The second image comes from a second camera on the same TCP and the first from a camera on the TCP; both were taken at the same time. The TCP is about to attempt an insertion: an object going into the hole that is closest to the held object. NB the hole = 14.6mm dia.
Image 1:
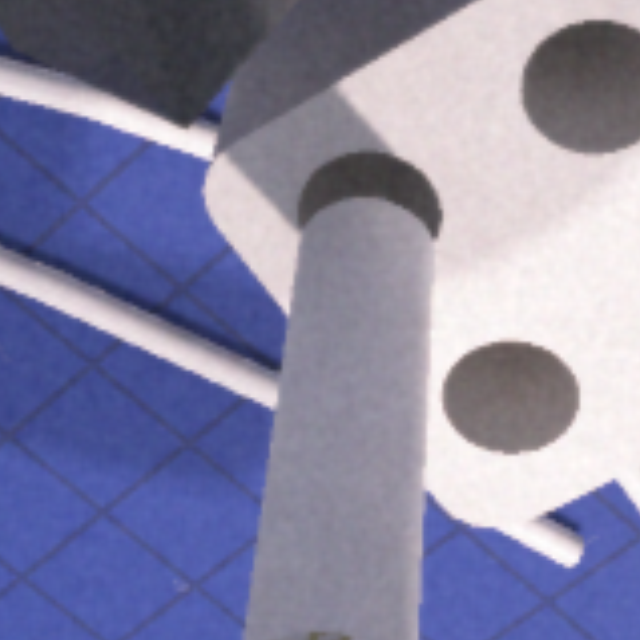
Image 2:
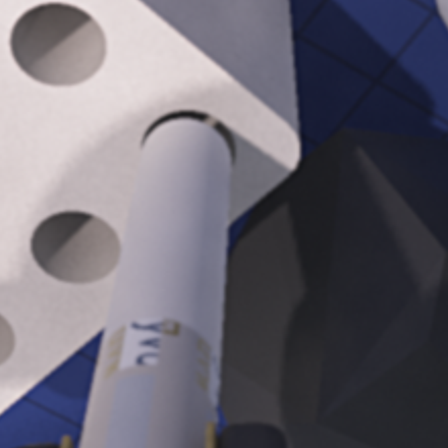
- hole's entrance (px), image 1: [369, 214]
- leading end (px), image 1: [367, 244]
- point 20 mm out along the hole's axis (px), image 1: [359, 330]
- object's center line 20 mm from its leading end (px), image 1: [353, 393]
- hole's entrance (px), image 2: [188, 150]
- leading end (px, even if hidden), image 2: [186, 157]
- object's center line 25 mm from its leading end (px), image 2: [174, 248]
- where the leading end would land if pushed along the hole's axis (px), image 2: [187, 143]
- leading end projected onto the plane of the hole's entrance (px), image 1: [369, 225]
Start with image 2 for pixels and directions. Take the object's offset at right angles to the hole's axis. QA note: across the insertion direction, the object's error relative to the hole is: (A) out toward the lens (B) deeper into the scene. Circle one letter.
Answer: A
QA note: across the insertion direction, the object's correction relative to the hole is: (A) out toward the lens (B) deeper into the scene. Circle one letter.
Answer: B
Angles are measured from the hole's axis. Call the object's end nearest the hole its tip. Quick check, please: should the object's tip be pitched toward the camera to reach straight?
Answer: Yes
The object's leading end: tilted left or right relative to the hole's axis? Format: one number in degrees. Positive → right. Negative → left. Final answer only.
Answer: 2
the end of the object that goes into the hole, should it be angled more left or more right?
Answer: left
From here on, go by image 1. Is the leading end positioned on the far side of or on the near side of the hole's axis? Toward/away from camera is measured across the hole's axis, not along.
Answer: far side
